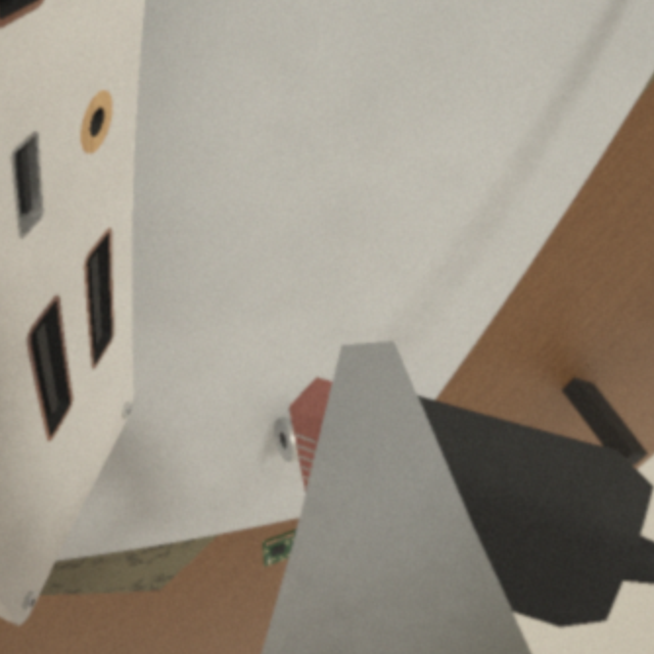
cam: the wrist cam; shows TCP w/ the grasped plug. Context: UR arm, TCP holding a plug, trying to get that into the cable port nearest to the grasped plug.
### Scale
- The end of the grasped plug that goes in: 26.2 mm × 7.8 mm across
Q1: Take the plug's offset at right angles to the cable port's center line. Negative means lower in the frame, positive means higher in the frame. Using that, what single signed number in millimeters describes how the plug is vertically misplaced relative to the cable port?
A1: +1.4 mm
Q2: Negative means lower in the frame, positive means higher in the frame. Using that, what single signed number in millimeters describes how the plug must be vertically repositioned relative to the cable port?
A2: -1.4 mm
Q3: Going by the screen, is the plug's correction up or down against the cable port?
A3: The correction is down on the screen.
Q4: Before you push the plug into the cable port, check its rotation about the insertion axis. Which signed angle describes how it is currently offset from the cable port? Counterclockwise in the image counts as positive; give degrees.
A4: -4°
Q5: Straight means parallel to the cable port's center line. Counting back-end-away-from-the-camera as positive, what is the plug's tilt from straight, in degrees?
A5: -28 degrees
